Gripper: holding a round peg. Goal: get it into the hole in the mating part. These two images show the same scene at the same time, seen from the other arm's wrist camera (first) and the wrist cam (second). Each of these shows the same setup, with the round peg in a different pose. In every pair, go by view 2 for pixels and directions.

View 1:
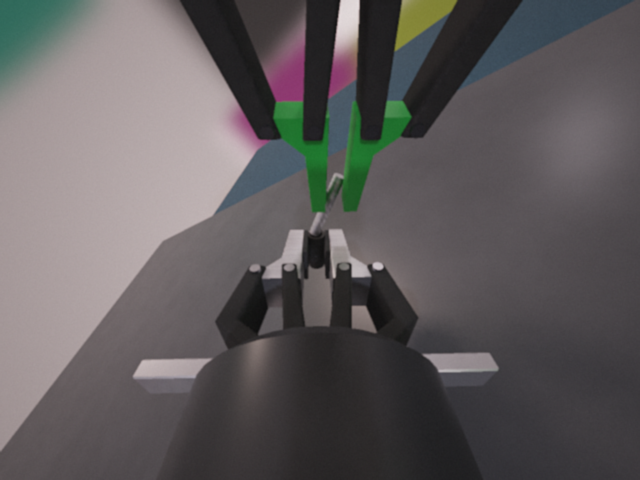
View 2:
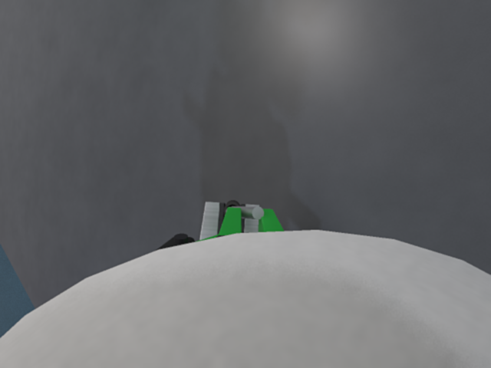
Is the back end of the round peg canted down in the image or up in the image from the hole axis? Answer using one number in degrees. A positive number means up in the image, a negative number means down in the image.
+4
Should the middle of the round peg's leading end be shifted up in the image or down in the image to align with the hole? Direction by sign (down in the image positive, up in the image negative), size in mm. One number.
-1
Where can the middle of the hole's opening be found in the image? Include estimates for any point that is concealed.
[232, 210]
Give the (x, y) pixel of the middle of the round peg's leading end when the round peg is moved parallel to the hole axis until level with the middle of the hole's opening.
[230, 211]
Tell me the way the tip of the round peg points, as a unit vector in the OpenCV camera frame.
[-0.41, 0.10, 0.91]

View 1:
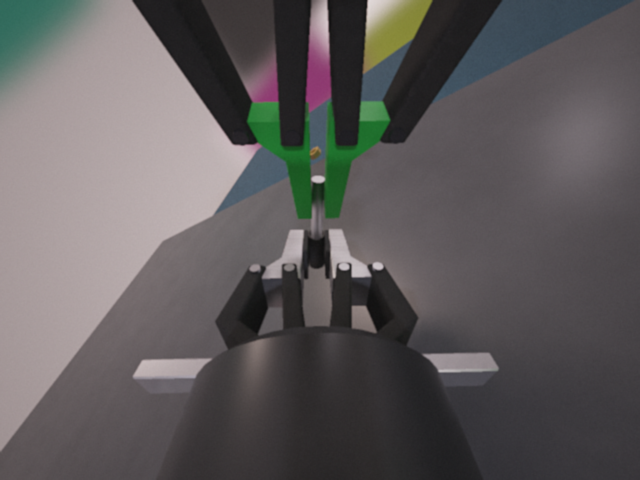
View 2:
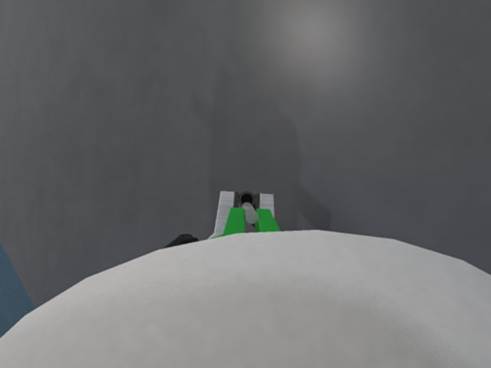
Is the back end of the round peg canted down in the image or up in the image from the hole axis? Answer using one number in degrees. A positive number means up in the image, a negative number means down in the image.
-4
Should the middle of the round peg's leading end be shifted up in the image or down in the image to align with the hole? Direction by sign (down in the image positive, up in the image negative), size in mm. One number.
-4
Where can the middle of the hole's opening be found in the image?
[247, 199]
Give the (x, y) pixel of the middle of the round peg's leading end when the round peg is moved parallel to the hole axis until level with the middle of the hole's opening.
[246, 207]
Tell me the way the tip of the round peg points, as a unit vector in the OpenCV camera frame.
[-0.07, -0.02, 1.00]

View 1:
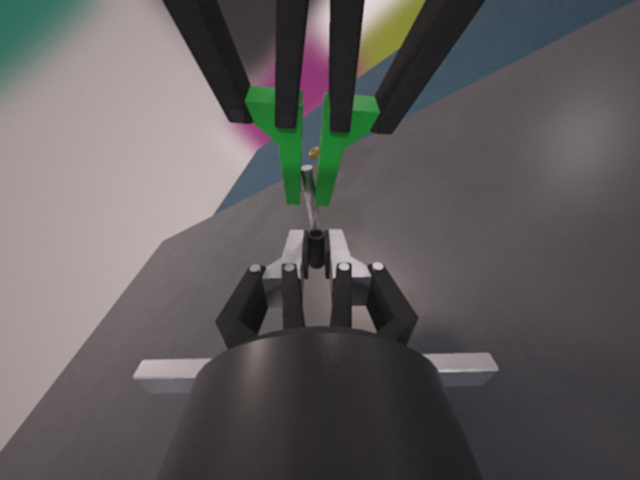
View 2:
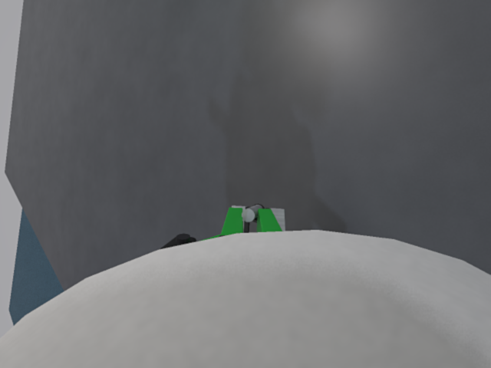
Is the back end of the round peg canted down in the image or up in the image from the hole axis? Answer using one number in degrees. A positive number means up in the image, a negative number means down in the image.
0
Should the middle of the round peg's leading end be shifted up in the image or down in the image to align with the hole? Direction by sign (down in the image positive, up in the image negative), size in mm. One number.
+3
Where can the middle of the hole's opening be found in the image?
[257, 214]
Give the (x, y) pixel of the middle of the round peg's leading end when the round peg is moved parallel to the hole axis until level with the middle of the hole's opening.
[257, 209]
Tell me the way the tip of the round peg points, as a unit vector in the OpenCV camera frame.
[0.16, 0.04, 0.99]

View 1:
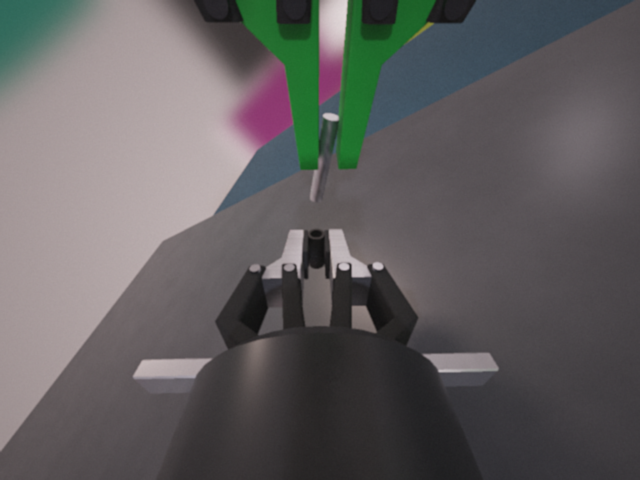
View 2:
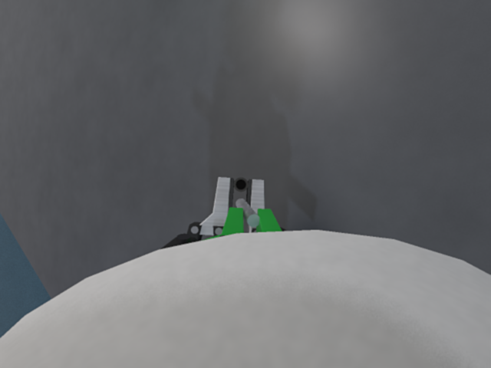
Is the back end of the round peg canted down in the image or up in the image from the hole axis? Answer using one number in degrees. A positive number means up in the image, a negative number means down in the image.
-9
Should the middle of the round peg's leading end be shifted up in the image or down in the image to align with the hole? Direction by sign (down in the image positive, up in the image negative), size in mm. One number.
-11
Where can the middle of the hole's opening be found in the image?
[240, 184]
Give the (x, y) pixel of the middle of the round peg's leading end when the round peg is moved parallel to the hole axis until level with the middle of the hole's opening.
[240, 200]
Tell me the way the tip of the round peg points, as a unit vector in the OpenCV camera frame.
[-0.19, -0.13, 0.97]

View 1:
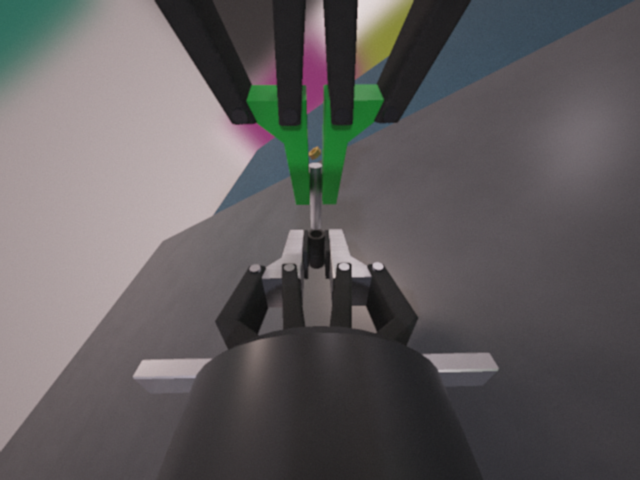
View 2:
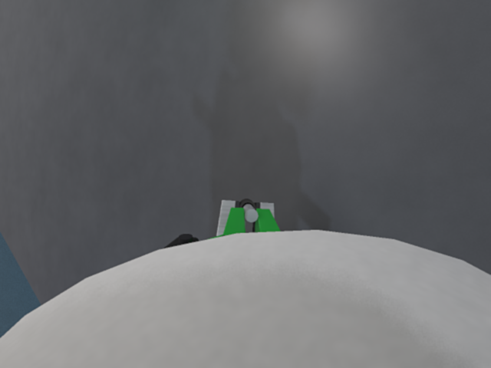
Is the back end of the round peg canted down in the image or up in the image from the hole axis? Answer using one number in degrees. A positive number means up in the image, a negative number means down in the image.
0
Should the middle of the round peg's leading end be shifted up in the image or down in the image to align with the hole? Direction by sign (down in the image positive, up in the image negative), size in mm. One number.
0
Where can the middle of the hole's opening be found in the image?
[247, 208]
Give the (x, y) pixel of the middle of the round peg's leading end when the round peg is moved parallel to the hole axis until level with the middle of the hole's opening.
[247, 208]
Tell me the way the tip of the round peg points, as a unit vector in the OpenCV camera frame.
[-0.05, 0.03, 1.00]
